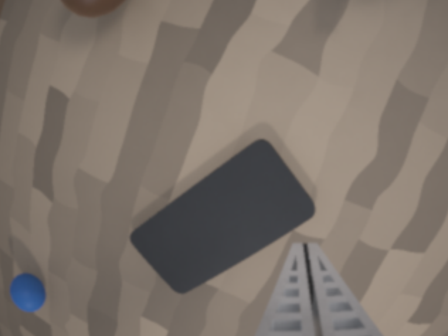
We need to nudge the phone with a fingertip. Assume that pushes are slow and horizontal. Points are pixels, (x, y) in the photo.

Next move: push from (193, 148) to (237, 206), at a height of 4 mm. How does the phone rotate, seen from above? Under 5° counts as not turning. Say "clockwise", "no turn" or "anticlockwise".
clockwise

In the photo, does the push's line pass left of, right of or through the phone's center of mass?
Right of it

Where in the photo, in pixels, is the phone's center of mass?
(215, 226)

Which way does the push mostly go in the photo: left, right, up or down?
down
